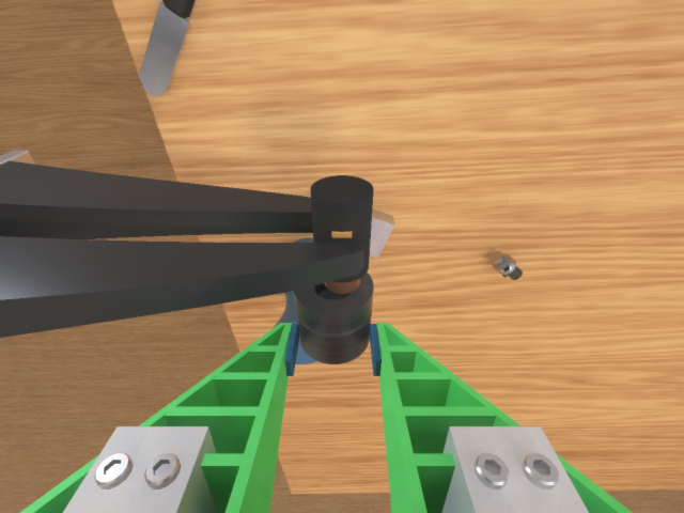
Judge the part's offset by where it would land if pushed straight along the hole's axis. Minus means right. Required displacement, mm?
2 mm
